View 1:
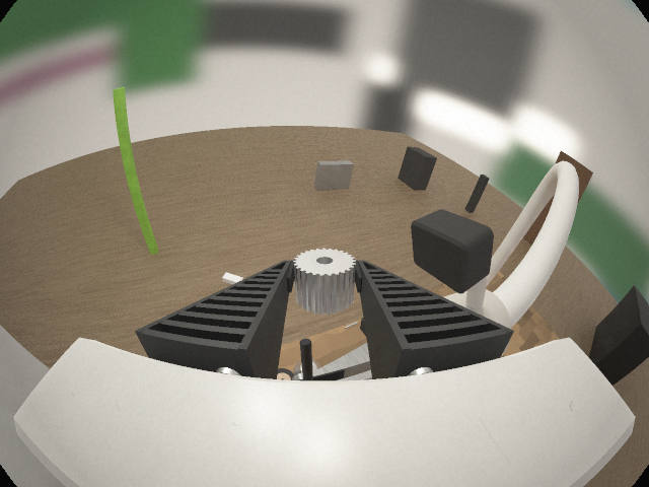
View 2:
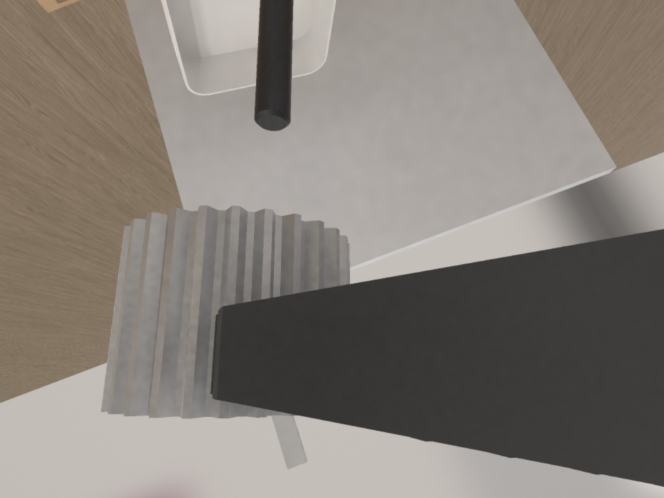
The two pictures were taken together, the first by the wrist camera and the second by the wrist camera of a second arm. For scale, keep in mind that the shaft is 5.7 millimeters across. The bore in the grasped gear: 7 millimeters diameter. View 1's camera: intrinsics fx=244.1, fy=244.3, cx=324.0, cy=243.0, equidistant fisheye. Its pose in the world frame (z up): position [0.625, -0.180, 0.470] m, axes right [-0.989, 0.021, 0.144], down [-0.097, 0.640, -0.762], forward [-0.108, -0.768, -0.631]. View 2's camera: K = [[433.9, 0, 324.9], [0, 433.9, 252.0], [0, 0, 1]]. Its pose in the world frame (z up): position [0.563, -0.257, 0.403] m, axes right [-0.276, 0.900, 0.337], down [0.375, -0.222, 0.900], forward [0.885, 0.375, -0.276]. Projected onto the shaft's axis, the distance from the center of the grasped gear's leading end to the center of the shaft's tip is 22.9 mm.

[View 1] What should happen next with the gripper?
Shift the grasped gear 9 mm left and 5 mm toward the camera. Then slide it straight on.
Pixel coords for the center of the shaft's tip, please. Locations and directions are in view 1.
[305, 341]
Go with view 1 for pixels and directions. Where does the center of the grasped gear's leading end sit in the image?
[324, 297]
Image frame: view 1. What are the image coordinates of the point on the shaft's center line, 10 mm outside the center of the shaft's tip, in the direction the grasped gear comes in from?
[304, 326]
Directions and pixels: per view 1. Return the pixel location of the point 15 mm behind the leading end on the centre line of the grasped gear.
[324, 267]
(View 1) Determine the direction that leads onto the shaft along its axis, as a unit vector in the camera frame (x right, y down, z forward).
[0.00, 0.93, 0.37]
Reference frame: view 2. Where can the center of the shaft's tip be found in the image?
[272, 123]
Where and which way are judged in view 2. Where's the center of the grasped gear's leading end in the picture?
[241, 244]
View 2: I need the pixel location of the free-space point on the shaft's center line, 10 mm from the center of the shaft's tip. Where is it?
[270, 182]
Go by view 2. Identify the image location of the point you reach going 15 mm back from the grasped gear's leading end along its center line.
[234, 374]
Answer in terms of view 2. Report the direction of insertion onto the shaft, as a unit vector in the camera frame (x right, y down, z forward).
[0.00, -0.96, 0.26]
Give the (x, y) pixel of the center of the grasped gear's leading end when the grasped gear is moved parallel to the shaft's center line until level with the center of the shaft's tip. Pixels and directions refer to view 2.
[250, 80]
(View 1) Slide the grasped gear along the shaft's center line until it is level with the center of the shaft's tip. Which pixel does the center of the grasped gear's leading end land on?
[324, 334]
